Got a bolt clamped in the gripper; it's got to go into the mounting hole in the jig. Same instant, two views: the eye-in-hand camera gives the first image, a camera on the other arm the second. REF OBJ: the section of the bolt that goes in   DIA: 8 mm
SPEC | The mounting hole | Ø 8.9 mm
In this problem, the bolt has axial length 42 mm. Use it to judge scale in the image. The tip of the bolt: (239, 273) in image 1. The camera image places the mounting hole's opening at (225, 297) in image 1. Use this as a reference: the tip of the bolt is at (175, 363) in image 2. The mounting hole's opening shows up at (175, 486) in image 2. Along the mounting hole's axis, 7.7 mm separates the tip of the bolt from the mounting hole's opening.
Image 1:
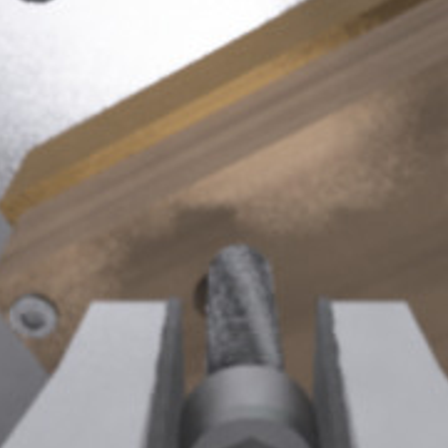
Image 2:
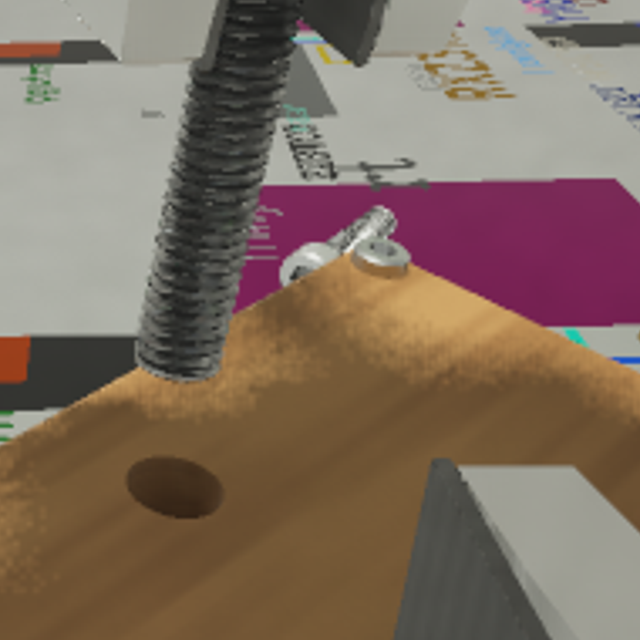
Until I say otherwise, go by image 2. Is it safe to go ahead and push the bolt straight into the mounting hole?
No. Tilt the bolt's rear end 5° to the near side, pivoting on its leading end. Move the bolt 3 mm right and 8 mm to the near side. Then guide it straight in.
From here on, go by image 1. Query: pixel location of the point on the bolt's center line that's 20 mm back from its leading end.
(243, 348)
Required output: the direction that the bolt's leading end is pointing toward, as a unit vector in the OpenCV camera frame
[-0.03, -0.47, 0.88]
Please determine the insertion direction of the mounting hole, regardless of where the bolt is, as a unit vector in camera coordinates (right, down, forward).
[-0.01, -0.54, 0.84]
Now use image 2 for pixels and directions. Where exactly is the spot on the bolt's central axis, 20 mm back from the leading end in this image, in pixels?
(222, 146)
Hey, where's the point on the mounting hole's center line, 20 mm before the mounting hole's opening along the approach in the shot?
(226, 290)
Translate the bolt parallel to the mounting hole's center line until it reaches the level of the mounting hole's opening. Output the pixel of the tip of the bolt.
(158, 432)
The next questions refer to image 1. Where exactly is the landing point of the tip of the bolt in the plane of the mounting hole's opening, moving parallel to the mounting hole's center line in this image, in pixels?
(240, 245)
